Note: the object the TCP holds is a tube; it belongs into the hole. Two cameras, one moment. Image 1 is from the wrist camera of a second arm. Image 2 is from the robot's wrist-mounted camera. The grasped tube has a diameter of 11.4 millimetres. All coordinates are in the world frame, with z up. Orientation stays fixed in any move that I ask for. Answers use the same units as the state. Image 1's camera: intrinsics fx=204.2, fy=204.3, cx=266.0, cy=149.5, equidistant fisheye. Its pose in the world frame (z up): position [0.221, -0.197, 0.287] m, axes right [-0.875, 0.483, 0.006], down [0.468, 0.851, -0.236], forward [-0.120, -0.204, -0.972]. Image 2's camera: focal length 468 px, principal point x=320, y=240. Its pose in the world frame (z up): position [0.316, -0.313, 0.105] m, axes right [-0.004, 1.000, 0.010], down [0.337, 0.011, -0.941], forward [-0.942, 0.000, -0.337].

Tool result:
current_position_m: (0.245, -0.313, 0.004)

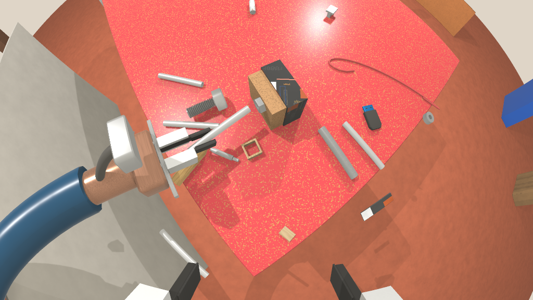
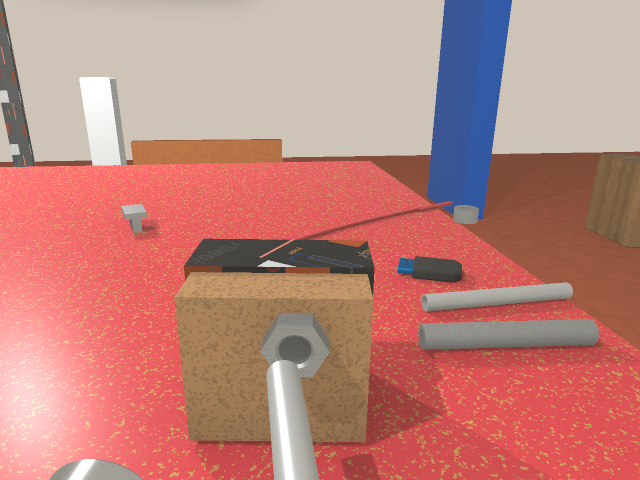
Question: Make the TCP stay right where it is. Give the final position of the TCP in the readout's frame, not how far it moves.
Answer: (0.245, -0.313, 0.004)
